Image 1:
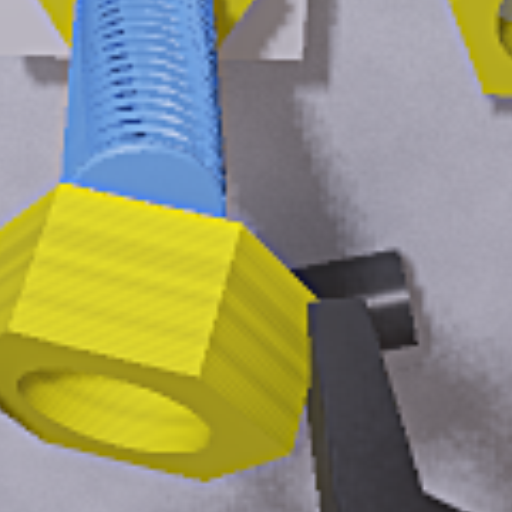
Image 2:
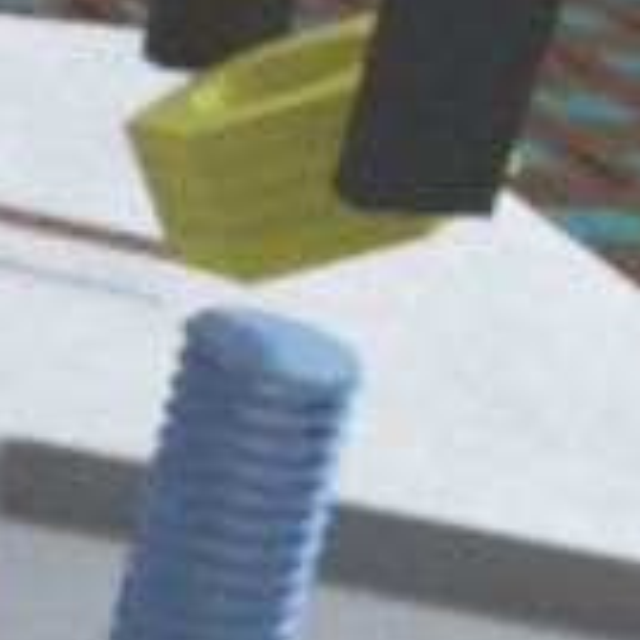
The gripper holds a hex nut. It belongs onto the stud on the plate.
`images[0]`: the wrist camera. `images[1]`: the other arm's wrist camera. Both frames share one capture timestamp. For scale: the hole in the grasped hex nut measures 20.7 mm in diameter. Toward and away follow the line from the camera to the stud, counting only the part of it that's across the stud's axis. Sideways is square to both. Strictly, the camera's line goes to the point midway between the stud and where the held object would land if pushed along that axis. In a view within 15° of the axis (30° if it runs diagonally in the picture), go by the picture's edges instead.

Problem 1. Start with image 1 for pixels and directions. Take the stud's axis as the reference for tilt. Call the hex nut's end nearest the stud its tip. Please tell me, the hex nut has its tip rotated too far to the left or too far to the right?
Too far to the right.

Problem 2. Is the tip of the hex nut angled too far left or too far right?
Too far right

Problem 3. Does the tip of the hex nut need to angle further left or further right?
Further left

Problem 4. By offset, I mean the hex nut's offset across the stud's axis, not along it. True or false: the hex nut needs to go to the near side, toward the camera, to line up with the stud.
False

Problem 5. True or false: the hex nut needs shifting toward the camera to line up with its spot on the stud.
False

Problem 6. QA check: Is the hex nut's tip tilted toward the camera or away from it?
The tip is tilted 28° toward the camera.

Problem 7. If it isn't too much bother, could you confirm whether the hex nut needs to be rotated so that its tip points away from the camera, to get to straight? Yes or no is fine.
Yes

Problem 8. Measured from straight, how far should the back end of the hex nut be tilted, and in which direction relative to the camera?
28°, toward the camera

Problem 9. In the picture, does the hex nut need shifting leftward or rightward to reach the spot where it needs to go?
It needs shifting leftward.

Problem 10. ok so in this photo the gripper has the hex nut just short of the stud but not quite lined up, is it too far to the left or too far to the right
too far to the right

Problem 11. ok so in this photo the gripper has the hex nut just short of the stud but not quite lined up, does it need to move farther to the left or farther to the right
farther to the left
